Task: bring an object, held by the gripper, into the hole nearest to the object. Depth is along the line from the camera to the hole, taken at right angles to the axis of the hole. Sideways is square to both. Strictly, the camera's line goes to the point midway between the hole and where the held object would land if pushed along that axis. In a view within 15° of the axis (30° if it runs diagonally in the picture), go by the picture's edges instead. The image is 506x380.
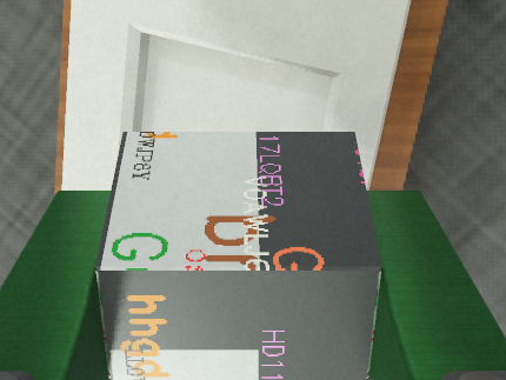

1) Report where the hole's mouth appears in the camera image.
[218, 146]
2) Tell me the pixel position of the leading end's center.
[239, 219]
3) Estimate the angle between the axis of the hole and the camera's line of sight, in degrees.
31.5
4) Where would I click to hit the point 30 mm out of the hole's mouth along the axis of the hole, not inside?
[149, 238]
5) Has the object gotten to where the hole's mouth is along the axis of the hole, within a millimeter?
no
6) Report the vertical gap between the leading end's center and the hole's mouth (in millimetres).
17
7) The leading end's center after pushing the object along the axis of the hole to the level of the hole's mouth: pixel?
[269, 168]
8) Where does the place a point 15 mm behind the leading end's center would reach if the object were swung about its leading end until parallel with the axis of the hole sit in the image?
[205, 275]
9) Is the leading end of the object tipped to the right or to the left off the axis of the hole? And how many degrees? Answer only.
19.6° left
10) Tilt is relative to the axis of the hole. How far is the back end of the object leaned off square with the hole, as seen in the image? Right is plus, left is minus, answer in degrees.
19.6°
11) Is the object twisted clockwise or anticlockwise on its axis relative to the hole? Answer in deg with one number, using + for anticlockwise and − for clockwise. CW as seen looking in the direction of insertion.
6.3
